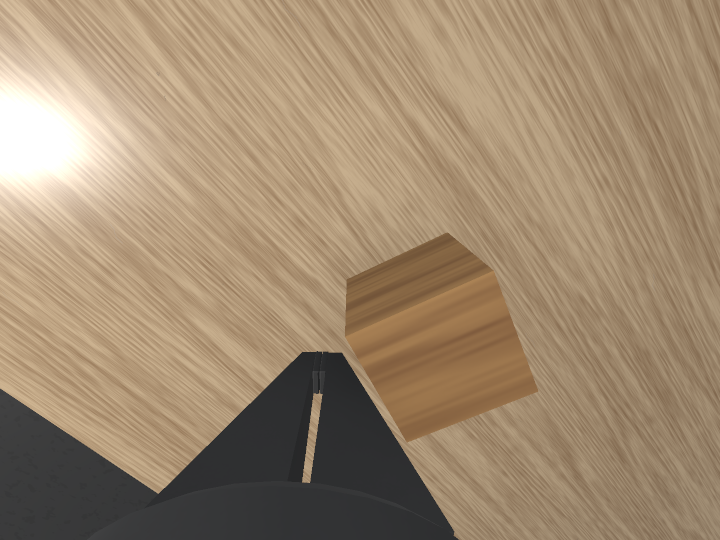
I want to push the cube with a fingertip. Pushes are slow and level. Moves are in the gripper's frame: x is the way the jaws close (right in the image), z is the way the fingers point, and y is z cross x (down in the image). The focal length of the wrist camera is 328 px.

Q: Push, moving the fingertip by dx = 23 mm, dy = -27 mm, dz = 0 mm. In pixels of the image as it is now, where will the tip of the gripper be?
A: [378, 305]

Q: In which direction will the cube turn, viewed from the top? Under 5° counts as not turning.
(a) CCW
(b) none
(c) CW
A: c
